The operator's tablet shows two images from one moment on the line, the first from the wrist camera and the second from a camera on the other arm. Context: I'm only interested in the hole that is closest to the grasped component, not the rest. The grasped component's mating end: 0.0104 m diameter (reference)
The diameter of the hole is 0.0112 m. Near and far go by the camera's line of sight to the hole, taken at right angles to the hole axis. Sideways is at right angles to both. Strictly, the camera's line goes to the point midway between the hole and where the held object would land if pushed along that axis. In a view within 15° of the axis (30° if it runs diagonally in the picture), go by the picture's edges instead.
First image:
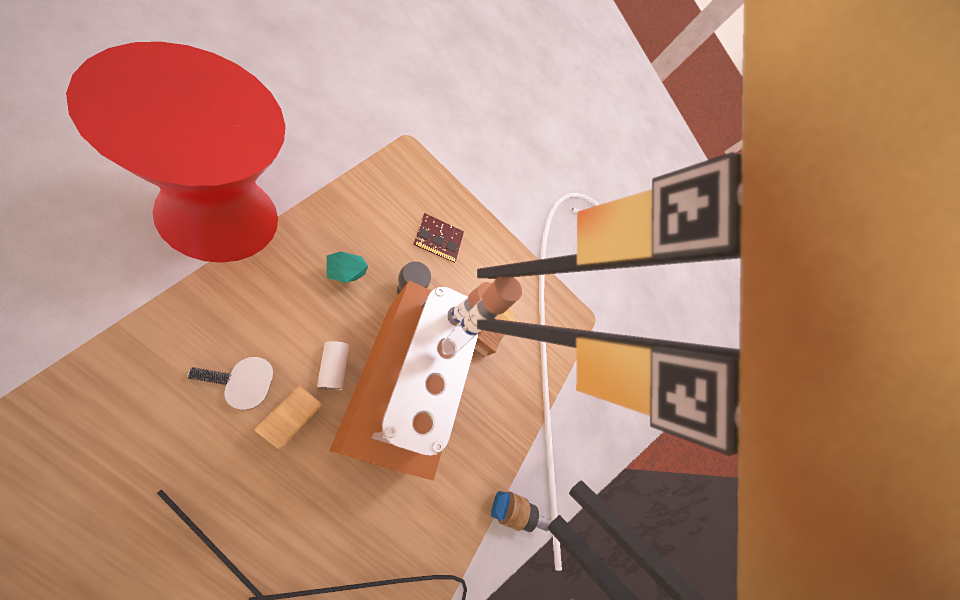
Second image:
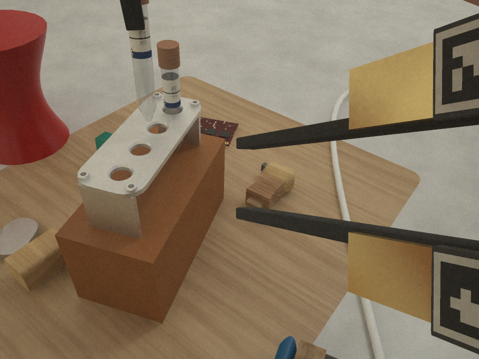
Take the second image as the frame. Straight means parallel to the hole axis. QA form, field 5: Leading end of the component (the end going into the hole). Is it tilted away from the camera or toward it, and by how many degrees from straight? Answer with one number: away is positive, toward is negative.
-8°

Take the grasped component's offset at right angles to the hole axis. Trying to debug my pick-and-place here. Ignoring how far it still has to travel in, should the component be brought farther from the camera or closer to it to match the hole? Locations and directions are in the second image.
Farther

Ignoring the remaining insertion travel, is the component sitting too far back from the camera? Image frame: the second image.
No.

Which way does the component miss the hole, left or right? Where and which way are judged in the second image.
left

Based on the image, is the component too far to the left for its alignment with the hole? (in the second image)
Yes
